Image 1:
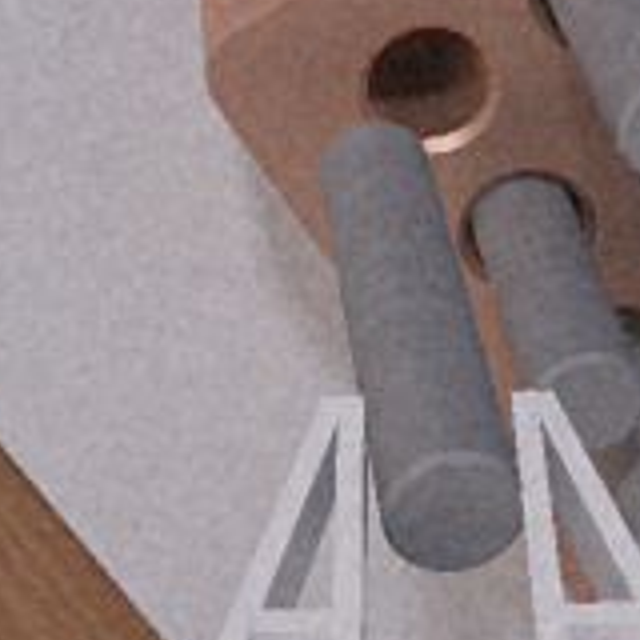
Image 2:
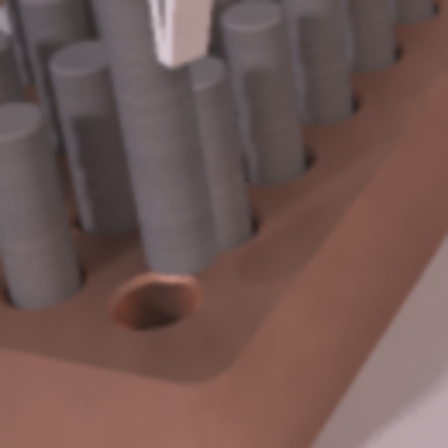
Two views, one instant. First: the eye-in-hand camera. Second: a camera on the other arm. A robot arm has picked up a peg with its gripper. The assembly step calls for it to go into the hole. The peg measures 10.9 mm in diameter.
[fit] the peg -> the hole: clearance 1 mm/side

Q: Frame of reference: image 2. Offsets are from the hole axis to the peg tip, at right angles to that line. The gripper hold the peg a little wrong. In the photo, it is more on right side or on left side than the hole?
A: Right side
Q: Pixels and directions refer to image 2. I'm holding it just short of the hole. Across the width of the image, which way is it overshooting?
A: To the right.
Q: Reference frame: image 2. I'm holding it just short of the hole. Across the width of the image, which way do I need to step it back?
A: To the left.
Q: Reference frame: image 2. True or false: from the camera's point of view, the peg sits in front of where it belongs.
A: True
